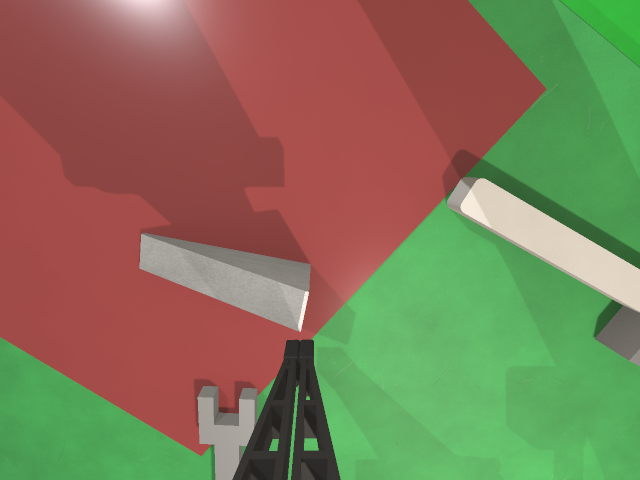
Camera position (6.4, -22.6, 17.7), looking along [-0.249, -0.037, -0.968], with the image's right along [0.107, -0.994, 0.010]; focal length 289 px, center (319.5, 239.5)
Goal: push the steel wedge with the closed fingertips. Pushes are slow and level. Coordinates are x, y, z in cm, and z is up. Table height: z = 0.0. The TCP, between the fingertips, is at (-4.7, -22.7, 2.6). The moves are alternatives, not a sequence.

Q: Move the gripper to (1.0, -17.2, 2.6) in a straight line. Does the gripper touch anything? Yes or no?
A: Yes

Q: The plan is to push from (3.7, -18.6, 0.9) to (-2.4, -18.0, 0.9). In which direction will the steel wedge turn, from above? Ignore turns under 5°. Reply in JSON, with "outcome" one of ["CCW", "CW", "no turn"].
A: {"outcome": "CCW"}

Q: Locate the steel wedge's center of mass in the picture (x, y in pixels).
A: (245, 278)
